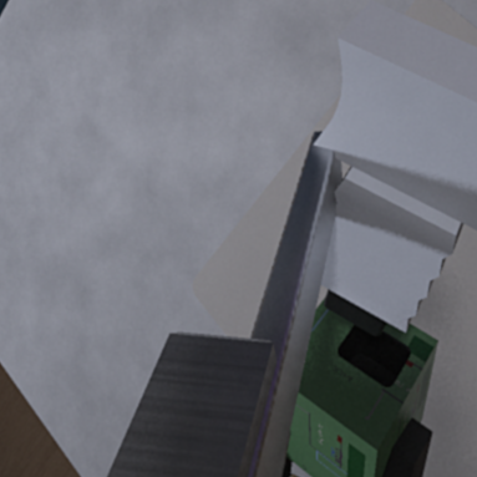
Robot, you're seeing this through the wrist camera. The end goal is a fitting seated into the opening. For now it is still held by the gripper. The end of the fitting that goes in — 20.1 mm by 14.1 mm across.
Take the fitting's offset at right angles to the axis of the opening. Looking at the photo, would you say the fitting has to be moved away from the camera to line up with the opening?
Yes

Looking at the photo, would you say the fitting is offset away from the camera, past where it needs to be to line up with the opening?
No

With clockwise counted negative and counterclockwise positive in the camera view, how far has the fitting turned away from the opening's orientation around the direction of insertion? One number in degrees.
+9°

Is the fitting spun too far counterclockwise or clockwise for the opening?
Counterclockwise

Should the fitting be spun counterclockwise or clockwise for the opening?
Clockwise

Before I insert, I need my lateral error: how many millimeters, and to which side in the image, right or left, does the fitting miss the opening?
6 mm, left

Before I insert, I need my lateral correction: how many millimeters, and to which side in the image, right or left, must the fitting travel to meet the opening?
6 mm, right

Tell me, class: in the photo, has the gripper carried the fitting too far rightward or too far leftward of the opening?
It has carried it too far leftward.

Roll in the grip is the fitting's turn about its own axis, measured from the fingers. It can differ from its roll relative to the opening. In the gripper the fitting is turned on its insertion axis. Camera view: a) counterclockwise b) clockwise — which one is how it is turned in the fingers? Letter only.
b

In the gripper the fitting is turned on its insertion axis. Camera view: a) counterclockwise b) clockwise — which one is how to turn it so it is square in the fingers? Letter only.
a

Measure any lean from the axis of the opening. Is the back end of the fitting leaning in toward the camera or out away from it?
toward

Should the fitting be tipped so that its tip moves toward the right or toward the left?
Its tip should move toward the right.

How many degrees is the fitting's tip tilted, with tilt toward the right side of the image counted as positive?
-10°
